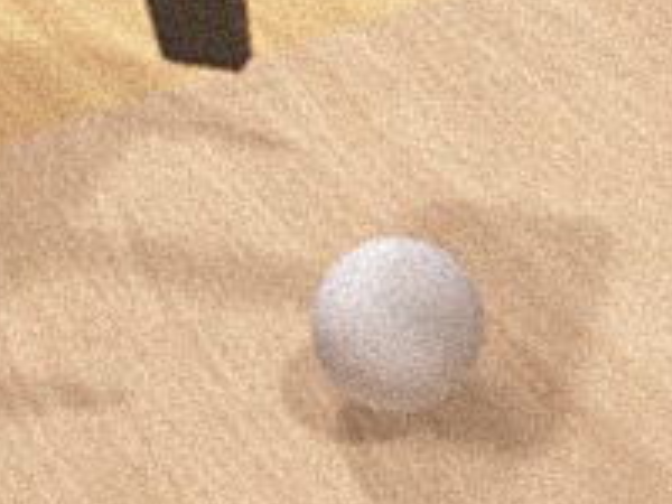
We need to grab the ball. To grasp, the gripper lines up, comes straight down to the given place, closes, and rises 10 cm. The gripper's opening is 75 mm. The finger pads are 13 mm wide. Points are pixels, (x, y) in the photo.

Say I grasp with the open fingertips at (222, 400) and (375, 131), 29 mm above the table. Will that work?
No
